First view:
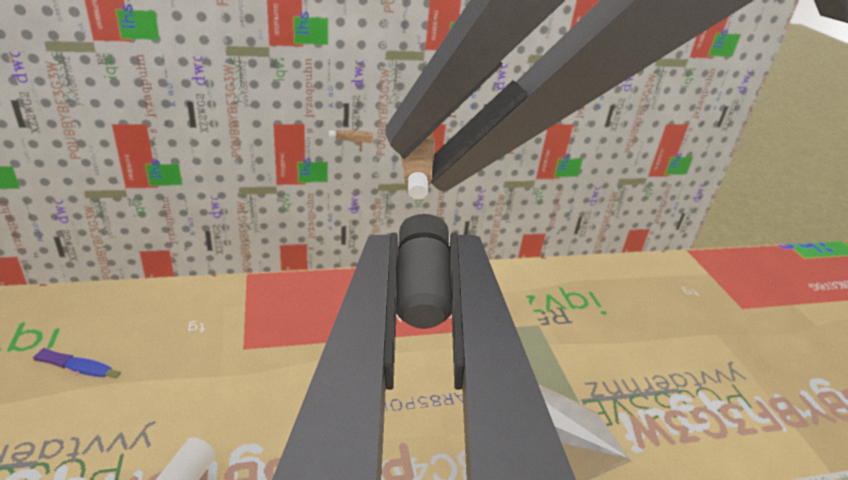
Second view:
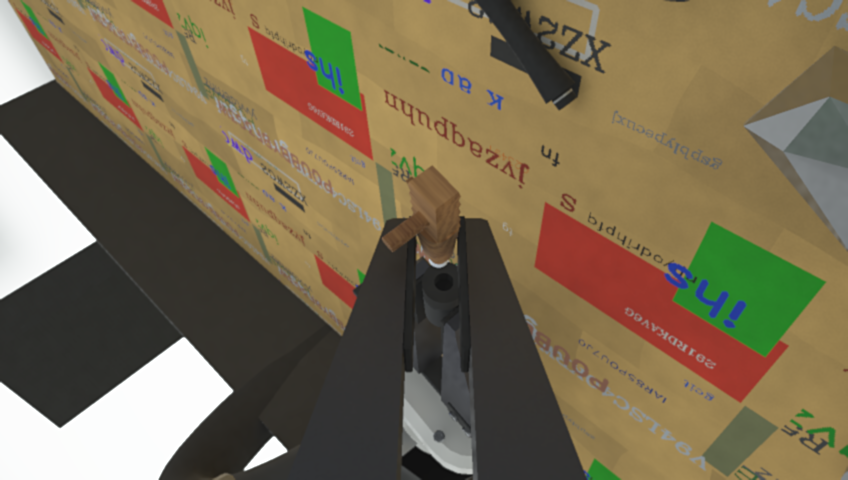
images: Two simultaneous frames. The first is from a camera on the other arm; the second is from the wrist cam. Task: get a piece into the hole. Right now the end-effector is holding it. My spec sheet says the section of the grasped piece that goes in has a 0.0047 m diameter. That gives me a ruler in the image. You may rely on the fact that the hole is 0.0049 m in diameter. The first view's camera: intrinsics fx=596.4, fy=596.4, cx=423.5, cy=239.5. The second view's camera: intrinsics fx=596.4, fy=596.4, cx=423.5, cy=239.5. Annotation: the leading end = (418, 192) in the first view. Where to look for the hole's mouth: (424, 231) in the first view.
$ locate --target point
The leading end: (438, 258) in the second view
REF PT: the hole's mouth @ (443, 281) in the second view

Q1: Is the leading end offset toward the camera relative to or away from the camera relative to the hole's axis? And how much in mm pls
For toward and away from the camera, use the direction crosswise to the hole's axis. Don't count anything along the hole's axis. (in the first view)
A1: Toward, 0.2 mm
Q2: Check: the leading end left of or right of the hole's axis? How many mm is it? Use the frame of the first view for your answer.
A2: Left, 1.4 mm
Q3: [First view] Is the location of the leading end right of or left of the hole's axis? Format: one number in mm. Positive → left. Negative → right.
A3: 1.4
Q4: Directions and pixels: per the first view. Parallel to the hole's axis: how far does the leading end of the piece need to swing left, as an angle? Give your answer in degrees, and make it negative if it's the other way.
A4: 1
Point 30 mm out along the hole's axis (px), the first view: (424, 150)
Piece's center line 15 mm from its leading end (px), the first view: (417, 154)
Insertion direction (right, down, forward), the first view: [0.00, 0.72, -0.70]
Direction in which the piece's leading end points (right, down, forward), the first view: [0.02, 0.71, -0.70]
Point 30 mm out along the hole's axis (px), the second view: (443, 232)
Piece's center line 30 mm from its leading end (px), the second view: (434, 195)
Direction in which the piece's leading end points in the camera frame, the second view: [0.05, 0.43, 0.90]
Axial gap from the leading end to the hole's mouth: 13.2 mm
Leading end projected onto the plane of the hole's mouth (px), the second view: (439, 278)
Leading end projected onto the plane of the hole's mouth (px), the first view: (417, 231)
